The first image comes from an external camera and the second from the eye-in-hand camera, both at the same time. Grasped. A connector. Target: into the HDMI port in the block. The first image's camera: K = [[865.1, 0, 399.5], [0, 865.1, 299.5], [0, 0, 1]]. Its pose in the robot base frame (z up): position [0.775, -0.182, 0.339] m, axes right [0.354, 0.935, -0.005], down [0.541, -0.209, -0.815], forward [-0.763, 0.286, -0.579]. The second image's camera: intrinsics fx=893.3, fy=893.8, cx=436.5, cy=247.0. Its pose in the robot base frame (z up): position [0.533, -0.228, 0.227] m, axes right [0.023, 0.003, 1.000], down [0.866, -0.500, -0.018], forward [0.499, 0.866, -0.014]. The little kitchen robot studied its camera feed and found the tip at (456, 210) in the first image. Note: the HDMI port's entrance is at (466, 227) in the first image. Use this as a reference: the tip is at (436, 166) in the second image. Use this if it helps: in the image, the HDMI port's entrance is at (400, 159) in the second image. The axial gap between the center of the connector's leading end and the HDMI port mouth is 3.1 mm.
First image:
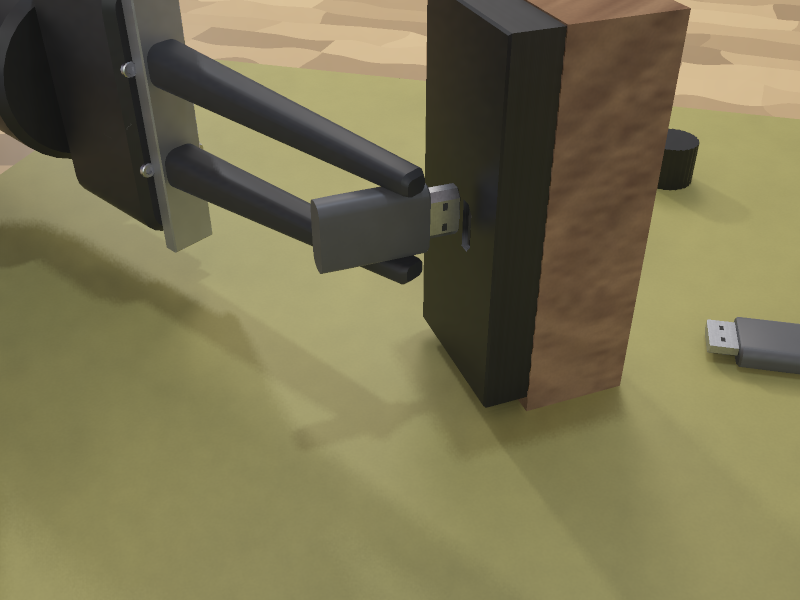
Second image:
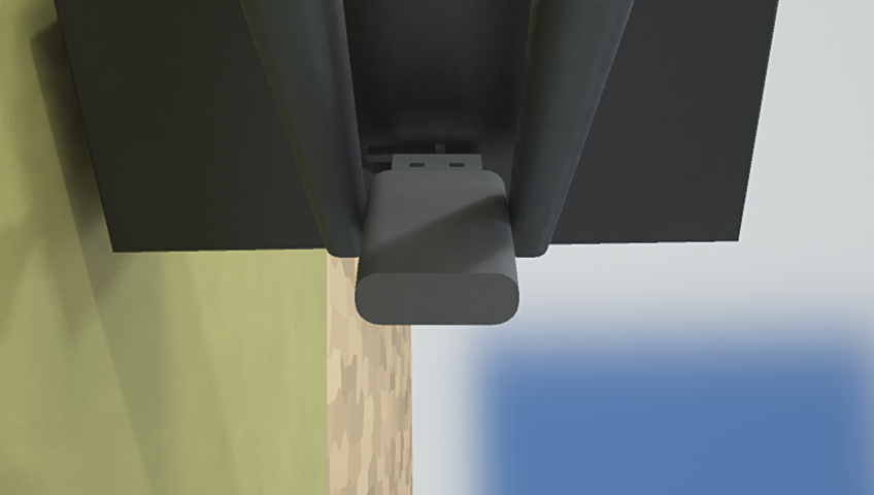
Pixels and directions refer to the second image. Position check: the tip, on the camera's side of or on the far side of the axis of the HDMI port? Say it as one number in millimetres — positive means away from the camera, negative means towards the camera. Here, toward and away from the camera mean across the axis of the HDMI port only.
-0.6
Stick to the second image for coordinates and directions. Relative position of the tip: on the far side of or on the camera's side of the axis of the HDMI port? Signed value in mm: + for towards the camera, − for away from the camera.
0.6
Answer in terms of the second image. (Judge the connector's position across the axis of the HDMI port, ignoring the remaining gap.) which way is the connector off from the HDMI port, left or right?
right
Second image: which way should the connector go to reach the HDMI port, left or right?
left
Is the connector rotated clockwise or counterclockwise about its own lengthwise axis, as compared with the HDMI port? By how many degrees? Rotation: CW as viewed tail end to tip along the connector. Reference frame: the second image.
clockwise, 1°
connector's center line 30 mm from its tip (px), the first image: (348, 231)
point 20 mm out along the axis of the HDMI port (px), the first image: (397, 241)
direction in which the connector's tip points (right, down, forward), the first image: [0.93, -0.21, 0.29]
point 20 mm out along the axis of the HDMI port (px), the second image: (395, 217)
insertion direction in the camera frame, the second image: [0.00, -0.50, 0.87]
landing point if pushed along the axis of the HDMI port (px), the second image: (437, 158)
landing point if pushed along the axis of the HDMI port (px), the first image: (467, 207)
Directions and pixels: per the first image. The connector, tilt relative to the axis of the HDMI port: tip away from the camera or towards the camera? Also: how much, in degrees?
0°
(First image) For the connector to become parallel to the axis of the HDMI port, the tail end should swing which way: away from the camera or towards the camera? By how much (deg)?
0°
